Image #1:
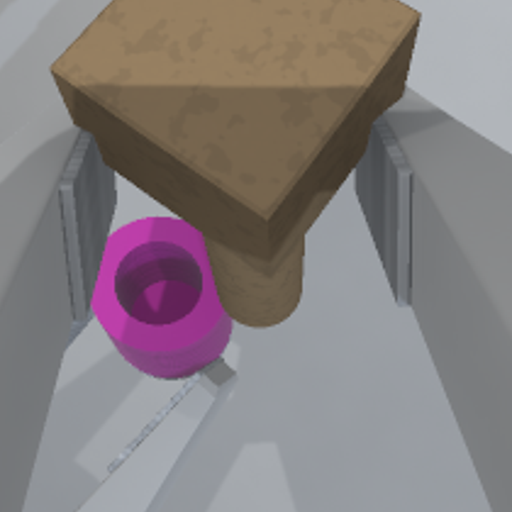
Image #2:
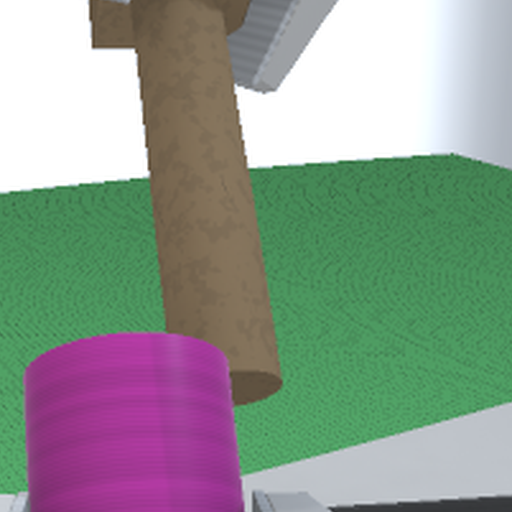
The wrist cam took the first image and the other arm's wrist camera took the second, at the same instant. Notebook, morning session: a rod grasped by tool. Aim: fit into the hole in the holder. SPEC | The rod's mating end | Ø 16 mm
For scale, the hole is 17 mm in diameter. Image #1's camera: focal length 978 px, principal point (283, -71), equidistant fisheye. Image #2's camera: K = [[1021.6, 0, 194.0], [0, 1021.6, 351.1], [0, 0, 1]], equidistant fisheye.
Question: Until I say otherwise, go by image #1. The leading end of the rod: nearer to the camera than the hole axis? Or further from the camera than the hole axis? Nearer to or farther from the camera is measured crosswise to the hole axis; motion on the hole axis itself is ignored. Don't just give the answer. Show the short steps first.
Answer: Image #1: tip at (259, 287), hole at (158, 282)
Image #2: tip at (228, 390), hole at (126, 374)
Let g be the gap along the axis, d the offset away from image #1's camera, and s the offset to the right in image #1
s ≈ 18.8 mm
In image #1 it looks -6.8 mm out along the axis: 0.28 g + 0.94 d - 0.17 s = -6.8
In image #2 it looks -3.5 mm out along the axis: 0.93 g - 0.22 d - 0.3 s = -3.5
Solving: g = 1.3 mm, d = -4.2 mm
Final answer: Nearer

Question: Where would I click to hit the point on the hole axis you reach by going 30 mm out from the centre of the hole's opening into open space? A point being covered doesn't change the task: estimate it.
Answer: (141, 233)

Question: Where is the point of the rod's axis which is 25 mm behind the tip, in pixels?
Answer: (255, 248)

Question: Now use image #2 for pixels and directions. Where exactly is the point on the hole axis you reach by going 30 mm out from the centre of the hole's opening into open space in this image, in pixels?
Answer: (112, 183)

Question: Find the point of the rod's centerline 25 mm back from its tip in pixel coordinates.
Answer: (207, 239)

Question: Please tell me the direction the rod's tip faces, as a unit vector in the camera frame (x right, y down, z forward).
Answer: [0.11, 0.92, -0.36]

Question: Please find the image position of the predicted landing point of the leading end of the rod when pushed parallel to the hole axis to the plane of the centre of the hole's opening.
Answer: (229, 398)

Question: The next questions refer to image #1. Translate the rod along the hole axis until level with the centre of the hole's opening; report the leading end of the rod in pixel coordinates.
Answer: (259, 289)

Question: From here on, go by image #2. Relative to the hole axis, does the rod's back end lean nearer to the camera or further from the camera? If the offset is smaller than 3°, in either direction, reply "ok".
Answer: ok
